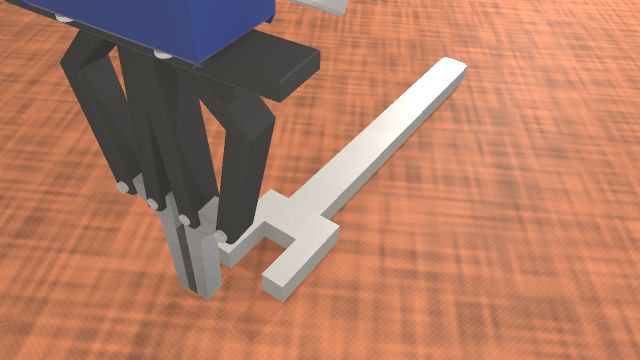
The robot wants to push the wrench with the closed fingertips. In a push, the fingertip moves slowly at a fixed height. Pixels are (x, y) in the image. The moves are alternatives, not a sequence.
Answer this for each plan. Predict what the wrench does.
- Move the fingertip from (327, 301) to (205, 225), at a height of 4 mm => It slides, and turns clockwise by about 25° (seen from above).
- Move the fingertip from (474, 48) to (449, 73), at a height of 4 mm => It slides along with almost no turn.
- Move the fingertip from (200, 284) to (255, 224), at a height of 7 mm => It slides along with almost no turn.
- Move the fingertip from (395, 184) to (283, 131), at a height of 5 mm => It slides, and turns clockwise by about 30° (seen from above).
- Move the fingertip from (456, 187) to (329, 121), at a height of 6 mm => It slides, and turns counterclockwise by about 25° (seen from above).
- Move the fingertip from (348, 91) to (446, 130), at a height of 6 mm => It slides, and turns clockwise by about 20° (seen from above).
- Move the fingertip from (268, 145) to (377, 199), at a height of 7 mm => It slides, and turns counterclockwise by about 20° (seen from above).
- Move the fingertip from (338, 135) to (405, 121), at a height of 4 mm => It slides, and turns clockwise by about 10° (seen from above).
